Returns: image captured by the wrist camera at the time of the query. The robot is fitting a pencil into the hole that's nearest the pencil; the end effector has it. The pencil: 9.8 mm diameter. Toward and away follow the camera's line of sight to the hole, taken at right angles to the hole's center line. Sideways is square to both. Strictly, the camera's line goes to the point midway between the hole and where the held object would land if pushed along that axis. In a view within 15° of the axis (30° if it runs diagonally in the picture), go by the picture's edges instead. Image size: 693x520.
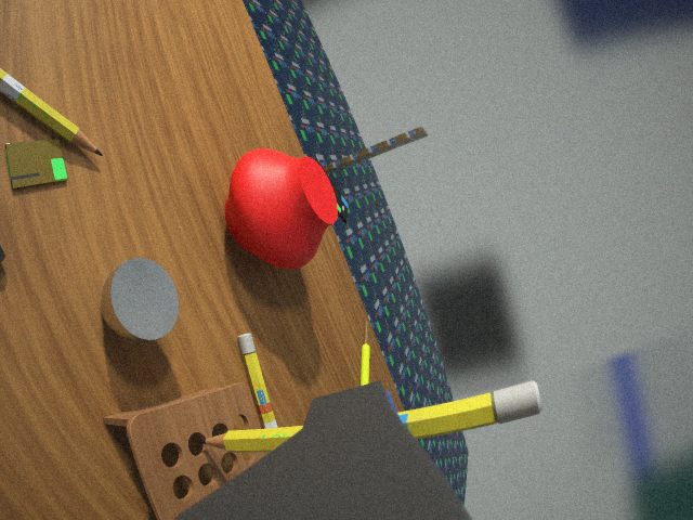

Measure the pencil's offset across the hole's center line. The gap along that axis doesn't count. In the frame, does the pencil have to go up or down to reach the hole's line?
It has to go down in the frame.
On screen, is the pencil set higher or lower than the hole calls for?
higher
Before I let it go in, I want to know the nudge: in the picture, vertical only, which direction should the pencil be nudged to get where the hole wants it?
Down
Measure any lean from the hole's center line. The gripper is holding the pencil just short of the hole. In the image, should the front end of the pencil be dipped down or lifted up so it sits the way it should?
up
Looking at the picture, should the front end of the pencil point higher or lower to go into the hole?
higher
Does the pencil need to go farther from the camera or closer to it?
Closer to the camera, by 1 mm.
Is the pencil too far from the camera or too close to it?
Too far from the camera, by 1 mm.
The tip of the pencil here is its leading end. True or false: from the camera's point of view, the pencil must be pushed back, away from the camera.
False
